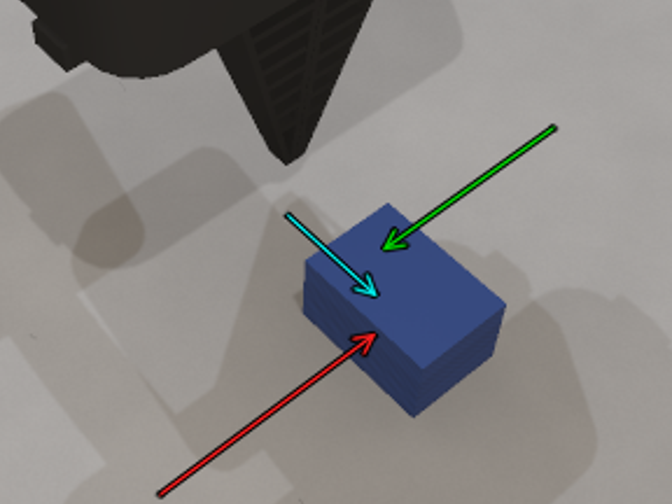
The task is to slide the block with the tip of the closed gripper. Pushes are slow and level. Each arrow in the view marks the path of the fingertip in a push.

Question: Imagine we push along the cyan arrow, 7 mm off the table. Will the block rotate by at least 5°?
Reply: No
